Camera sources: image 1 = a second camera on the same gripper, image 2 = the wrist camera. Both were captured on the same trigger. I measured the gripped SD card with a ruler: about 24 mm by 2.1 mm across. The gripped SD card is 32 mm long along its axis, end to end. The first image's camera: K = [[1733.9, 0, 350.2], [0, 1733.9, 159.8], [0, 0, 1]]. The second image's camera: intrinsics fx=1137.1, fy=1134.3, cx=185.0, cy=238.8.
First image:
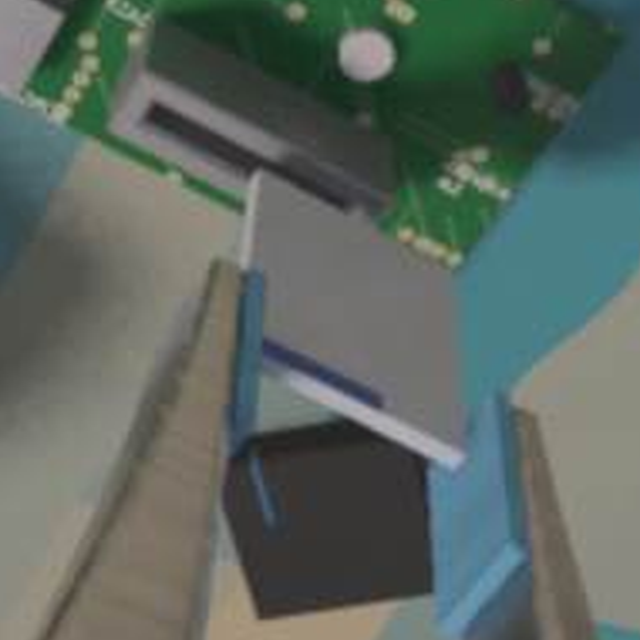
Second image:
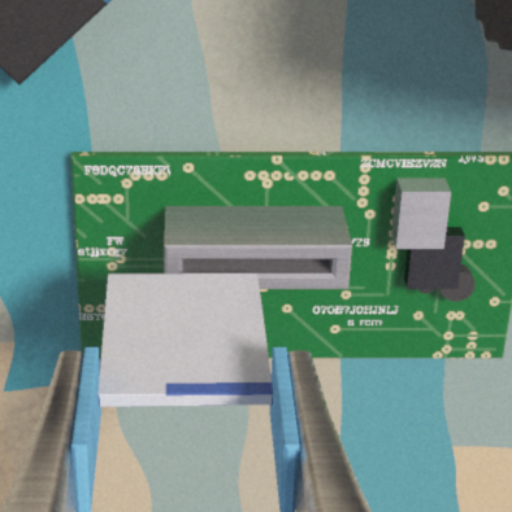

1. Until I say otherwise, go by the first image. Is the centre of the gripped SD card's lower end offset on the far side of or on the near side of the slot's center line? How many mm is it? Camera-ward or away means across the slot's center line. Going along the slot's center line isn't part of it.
5 mm to the far side
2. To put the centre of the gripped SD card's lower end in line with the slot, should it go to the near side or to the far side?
near side
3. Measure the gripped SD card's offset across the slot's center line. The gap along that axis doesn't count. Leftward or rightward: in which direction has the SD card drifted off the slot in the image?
Rightward
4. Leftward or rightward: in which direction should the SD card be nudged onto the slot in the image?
Leftward
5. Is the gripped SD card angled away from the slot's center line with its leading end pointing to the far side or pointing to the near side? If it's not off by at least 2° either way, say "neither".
neither
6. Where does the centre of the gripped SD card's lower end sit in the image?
x=352, y=226
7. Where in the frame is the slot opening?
x=251, y=166
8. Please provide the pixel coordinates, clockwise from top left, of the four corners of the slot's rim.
x=155, y=103, x=357, y=209, x=344, y=227, x=143, y=123
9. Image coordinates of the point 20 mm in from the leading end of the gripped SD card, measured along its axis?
x=351, y=332
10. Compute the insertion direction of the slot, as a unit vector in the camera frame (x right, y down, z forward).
[0.00, -0.48, 0.88]
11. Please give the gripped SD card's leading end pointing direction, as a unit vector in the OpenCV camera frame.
[0.01, -0.48, 0.88]
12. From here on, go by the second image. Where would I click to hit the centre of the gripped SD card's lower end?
x=182, y=278
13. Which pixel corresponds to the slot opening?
x=257, y=268
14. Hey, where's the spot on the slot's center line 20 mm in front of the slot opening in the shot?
x=264, y=337
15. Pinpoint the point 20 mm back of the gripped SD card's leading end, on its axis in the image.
x=184, y=350
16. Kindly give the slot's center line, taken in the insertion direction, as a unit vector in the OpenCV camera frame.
[0.00, -0.49, 0.87]
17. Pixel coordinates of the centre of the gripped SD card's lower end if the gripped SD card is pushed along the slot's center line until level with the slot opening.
x=182, y=270
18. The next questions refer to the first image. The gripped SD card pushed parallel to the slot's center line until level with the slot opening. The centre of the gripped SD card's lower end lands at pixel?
x=352, y=214
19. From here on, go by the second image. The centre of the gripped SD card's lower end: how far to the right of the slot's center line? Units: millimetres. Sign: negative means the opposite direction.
-12
